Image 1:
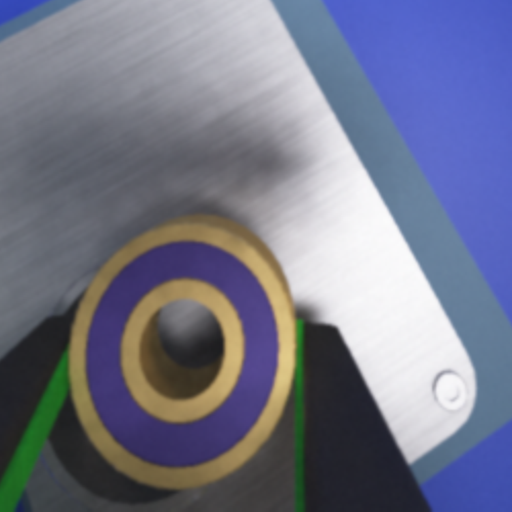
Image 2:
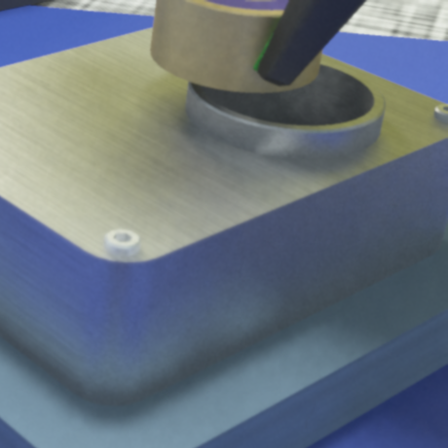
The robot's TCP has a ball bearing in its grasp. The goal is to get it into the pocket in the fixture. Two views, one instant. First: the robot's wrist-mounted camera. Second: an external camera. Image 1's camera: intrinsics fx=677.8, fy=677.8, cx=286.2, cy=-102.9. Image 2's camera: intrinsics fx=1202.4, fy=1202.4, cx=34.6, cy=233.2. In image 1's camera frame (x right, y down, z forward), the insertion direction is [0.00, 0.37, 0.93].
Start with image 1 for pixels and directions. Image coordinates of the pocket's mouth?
(141, 377)
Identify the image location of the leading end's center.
(195, 324)
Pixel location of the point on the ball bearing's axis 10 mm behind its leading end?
(187, 339)
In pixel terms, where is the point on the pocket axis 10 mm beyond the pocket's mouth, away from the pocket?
(128, 396)
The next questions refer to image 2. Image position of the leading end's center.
(233, 58)
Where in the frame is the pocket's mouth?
(286, 89)
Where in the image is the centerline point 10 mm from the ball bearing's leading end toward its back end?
(241, 10)
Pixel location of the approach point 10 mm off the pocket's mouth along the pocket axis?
(294, 40)
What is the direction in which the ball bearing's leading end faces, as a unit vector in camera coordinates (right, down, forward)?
[-0.06, 0.86, 0.50]
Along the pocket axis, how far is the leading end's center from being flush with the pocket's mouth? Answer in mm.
2.8 mm
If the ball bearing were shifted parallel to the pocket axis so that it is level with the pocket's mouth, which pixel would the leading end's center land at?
(232, 72)
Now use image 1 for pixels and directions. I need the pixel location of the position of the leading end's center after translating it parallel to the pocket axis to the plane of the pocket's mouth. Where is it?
(197, 320)
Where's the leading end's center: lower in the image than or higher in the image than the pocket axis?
higher
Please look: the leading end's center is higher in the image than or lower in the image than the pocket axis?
higher
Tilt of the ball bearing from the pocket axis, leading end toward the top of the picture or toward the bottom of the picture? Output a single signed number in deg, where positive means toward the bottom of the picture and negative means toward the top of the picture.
-1
